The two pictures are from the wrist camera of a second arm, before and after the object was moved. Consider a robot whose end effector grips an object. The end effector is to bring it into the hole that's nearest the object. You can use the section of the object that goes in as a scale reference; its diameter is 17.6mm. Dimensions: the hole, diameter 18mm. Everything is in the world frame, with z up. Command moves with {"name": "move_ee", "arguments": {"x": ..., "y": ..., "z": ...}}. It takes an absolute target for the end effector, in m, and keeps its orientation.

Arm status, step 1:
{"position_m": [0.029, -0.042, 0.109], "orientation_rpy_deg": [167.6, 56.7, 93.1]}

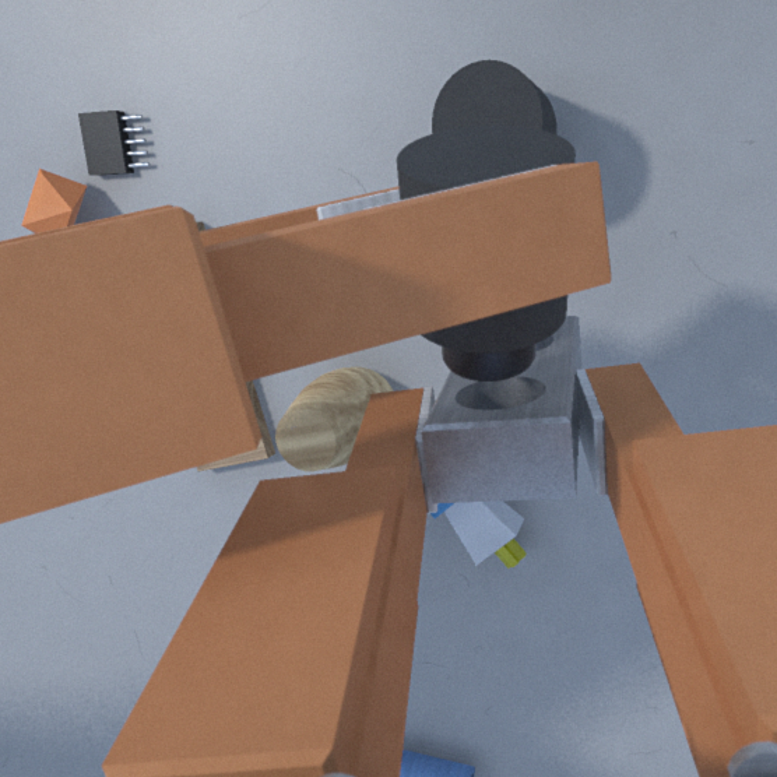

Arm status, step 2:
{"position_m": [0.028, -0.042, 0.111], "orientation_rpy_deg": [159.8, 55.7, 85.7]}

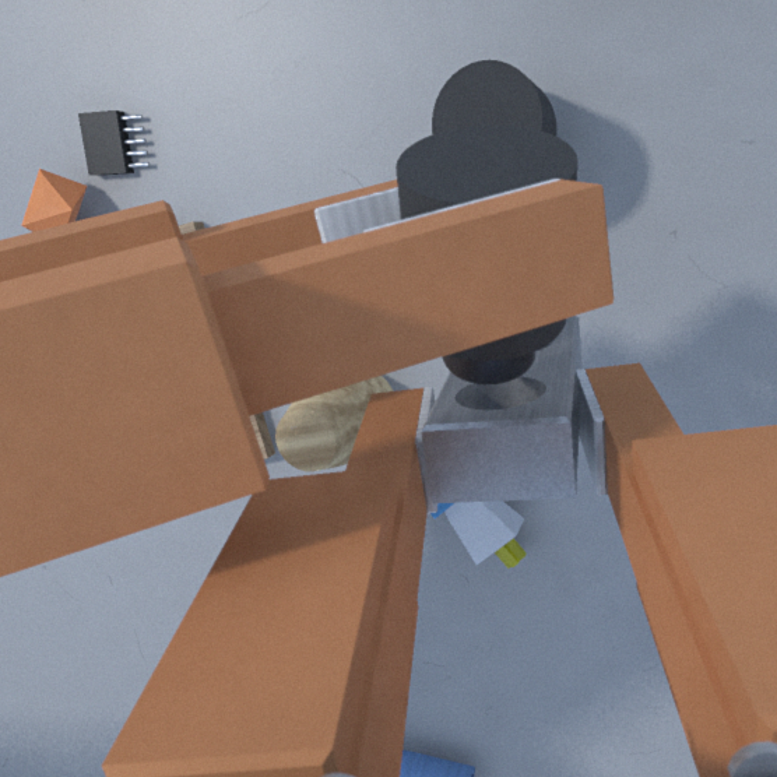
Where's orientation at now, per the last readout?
[159.8, 55.7, 85.7]
